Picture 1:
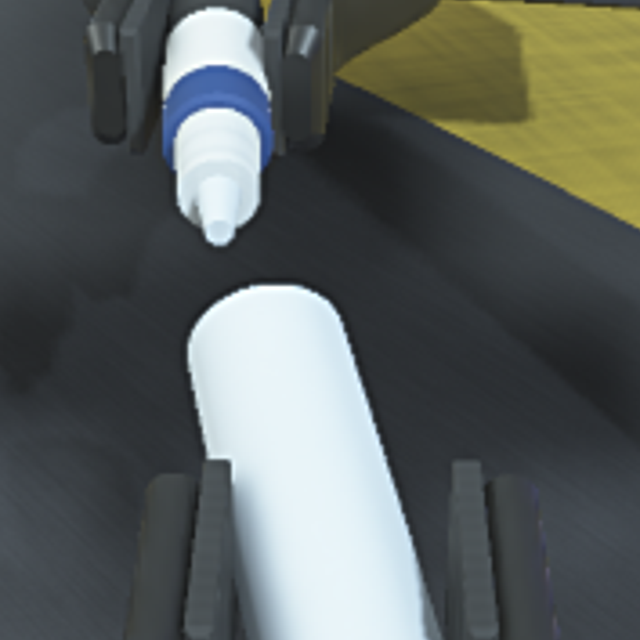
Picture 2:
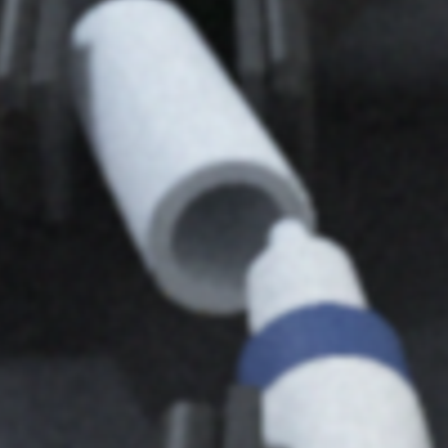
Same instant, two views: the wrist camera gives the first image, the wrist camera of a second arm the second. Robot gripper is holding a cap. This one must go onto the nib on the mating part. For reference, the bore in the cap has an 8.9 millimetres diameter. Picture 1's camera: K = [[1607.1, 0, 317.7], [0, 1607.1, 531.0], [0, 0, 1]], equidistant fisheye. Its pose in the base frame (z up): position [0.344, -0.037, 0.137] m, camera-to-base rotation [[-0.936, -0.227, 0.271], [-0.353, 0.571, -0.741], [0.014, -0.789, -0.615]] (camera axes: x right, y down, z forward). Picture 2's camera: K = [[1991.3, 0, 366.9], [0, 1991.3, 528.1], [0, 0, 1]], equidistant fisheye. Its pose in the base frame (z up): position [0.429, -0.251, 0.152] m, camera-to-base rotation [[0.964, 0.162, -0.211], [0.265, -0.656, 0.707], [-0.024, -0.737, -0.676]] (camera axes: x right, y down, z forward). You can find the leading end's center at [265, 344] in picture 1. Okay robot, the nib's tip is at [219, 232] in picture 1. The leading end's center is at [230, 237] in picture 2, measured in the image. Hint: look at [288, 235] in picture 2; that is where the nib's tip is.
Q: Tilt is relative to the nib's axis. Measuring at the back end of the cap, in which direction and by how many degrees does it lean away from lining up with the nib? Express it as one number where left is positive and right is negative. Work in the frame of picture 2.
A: +8°

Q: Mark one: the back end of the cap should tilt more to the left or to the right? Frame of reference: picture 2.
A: right

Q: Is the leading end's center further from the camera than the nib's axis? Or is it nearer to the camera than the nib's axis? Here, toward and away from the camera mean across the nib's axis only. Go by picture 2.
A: further

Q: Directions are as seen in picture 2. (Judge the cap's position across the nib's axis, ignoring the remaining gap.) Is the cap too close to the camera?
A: No.

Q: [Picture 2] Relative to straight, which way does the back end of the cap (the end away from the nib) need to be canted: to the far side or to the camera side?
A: Camera side

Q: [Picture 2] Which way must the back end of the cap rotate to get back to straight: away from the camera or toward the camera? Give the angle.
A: Toward the camera, 5°

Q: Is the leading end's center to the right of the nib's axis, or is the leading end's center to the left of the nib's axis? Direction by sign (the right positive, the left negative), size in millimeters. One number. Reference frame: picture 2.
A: -4.0

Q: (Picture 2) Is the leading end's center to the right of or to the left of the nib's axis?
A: left
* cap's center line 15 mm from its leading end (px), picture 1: [300, 477]
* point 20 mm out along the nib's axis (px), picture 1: [222, 372]
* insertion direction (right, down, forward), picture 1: [-0.06, -0.65, 0.75]
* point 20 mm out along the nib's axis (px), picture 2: [256, 103]
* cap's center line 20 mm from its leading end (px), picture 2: [176, 142]
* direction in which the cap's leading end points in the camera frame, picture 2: [0.28, 0.52, -0.81]
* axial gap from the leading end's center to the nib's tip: 9.1 mm
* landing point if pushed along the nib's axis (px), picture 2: [243, 304]
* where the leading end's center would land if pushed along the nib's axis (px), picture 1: [261, 283]
